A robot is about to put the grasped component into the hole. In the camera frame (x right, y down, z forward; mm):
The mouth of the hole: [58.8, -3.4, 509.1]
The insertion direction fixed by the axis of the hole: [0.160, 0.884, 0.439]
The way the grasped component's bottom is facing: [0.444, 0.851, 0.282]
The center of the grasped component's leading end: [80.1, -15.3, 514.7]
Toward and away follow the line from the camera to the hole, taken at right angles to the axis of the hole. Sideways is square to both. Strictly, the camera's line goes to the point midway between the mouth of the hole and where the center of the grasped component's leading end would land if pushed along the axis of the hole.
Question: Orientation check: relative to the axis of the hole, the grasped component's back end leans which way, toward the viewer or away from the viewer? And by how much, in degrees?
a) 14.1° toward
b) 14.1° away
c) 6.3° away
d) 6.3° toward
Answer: c
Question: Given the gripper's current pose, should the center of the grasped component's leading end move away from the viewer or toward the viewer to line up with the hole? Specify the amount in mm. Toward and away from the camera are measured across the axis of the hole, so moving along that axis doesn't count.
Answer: toward, 11.9 mm
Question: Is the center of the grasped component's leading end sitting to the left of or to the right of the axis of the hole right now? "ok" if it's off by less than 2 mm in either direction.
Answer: right
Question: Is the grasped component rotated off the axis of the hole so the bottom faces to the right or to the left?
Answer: right
